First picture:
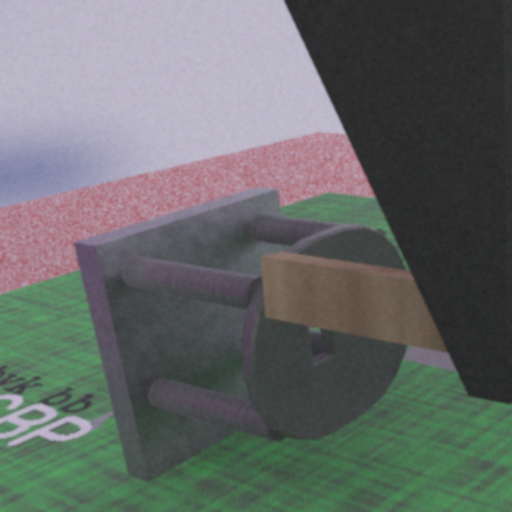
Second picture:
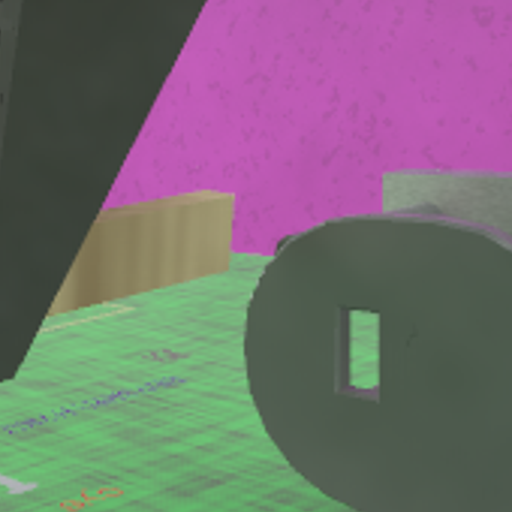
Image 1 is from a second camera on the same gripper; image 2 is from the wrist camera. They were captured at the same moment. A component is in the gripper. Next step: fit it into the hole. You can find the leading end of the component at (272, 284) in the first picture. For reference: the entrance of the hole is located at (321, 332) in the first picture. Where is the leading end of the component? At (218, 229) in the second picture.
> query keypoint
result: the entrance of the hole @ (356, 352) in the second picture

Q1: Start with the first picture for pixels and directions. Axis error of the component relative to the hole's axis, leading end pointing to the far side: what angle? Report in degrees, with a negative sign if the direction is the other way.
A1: 0

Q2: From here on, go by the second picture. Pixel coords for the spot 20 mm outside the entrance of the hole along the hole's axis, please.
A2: (233, 397)

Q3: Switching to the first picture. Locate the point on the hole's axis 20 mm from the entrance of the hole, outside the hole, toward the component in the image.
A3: (428, 354)

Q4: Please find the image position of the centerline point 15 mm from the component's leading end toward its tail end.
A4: (361, 299)

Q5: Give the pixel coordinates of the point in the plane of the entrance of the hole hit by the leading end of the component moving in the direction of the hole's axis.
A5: (244, 279)

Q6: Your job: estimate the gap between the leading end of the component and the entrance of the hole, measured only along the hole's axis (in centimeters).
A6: 0.5 cm

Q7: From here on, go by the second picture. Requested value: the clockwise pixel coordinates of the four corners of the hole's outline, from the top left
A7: (338, 309), (376, 314), (375, 397), (338, 390)

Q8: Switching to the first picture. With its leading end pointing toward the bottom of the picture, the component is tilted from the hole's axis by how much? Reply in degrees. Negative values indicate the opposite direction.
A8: 0

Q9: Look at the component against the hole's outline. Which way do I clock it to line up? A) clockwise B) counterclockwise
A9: B

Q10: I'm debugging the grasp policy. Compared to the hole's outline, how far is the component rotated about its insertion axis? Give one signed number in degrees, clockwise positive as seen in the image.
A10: 6°

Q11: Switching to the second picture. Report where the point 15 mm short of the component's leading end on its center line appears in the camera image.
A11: (121, 251)

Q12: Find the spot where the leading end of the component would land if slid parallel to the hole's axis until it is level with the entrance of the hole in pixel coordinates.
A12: (248, 223)

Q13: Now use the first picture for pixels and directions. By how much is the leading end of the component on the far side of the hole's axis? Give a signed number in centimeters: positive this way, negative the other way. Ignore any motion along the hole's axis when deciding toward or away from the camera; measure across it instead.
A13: -1.8

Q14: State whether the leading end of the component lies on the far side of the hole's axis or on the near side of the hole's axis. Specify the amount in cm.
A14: near side, 1.8 cm

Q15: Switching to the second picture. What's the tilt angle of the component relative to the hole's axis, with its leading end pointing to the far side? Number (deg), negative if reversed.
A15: 0
